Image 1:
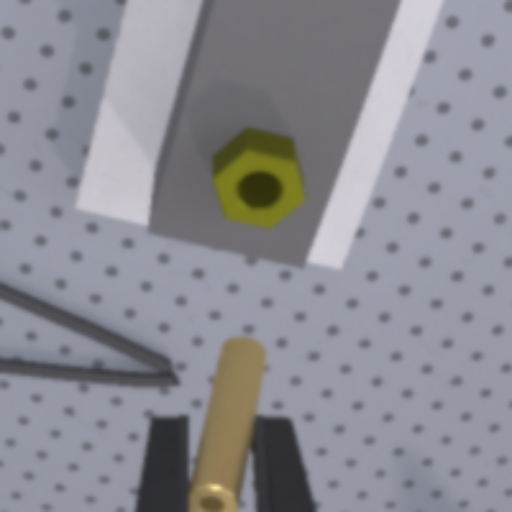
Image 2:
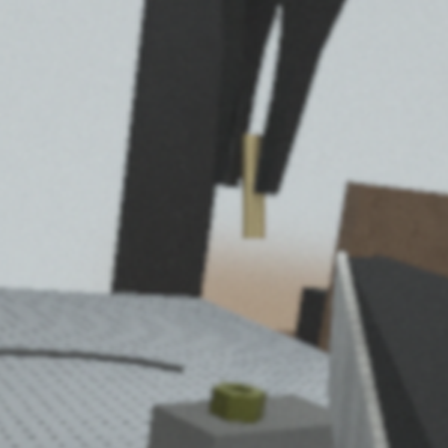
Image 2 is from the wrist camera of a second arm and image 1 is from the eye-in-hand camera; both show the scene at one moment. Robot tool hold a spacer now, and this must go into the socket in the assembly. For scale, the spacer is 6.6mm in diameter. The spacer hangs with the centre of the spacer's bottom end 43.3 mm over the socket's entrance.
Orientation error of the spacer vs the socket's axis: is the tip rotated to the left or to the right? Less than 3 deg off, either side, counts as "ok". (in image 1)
right
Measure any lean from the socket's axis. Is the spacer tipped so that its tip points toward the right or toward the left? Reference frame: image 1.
Its tip points toward the right.
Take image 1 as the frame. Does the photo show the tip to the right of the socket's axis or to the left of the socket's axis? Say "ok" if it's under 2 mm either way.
left
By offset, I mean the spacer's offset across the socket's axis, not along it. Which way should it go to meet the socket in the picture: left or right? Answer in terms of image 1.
Right
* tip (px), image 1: [243, 353]
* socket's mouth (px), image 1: [259, 191]
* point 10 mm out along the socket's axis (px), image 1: [260, 224]
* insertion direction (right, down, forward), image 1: [0.06, -0.45, 0.89]
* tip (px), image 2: [253, 238]
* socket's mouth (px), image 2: [239, 388]
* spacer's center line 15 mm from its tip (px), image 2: [253, 184]
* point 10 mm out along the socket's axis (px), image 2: [244, 355]
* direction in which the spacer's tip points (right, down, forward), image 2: [0.01, 0.99, 0.17]
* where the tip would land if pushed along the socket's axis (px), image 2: [231, 386]
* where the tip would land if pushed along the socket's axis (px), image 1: [243, 192]
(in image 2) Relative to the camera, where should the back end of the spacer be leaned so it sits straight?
Toward the camera
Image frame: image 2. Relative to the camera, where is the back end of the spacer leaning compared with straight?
Away from the camera
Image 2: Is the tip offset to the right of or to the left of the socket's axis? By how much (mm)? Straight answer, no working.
left, 2 mm
